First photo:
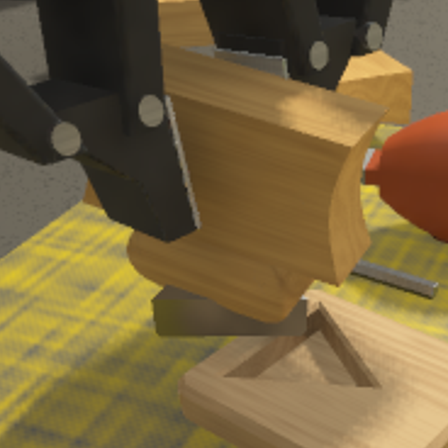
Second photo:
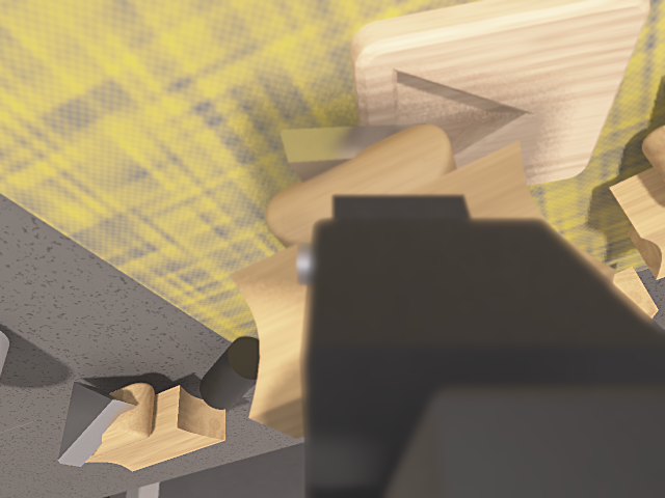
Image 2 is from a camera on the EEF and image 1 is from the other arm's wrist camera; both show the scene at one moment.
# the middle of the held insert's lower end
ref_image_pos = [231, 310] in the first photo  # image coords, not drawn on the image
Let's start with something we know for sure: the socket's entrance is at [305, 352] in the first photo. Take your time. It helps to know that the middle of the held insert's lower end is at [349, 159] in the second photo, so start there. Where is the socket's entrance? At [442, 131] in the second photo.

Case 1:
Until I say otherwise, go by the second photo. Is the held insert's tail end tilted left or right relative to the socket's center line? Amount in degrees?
right, 6.9°

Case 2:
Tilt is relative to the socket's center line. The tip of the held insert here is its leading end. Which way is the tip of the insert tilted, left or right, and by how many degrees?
Left, 6.9 degrees

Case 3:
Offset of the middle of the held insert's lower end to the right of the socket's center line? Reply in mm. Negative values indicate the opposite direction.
-21

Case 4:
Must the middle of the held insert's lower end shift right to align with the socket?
yes

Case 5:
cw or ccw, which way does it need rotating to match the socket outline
cw

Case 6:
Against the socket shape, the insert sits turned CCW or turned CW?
CCW
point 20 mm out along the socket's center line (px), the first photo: [300, 272]
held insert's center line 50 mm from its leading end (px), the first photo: [222, 88]
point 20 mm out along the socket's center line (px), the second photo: [467, 196]
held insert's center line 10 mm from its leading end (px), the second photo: [362, 190]
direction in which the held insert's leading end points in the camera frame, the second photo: [-0.24, -0.77, 0.59]
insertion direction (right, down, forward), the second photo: [-0.12, -0.79, 0.60]
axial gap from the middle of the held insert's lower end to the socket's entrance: 3 mm
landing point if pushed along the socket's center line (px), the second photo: [348, 151]
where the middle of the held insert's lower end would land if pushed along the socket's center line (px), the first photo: [232, 320]
